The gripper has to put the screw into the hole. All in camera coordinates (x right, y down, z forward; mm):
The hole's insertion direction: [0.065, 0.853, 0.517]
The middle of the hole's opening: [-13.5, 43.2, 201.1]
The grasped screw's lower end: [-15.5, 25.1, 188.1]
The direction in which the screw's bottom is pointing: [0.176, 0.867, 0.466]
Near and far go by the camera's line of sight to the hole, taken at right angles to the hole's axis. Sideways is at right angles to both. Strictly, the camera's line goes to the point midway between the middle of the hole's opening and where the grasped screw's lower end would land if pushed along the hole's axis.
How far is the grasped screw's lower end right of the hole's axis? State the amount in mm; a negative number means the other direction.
-0.8
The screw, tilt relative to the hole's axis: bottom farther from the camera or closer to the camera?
Closer
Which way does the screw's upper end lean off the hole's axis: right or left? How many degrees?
Left, 6°
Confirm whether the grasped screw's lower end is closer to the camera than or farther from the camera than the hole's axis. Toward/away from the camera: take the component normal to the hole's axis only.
Closer
